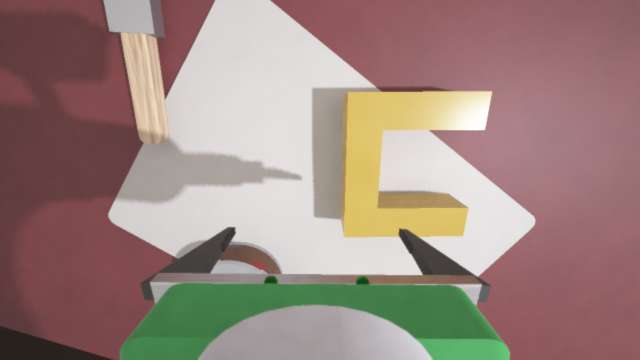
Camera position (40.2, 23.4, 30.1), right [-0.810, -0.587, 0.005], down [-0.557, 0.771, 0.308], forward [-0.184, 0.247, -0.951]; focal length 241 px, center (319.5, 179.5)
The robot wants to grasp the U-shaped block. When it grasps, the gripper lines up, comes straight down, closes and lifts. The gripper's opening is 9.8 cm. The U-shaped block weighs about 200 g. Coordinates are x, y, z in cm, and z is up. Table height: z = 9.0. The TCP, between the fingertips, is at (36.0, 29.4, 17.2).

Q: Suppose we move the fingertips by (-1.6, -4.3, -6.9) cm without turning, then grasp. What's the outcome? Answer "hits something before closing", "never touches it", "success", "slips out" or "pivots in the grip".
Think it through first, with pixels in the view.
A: Open fingertips: (304, 161) and (421, 162)
Their height above the table: 1.4 cm
Way in: clear.
The fingers overlap it by 1.9 cm from their tips.
Width at the pads: 2.6 cm
Once gripped, the pads press on it head-on.
Weight: about 200 g
Center of mass: (393, 166), 3.0 cm horizontally from the middle of where it's gripped
The pads can hold that.
Answer: success
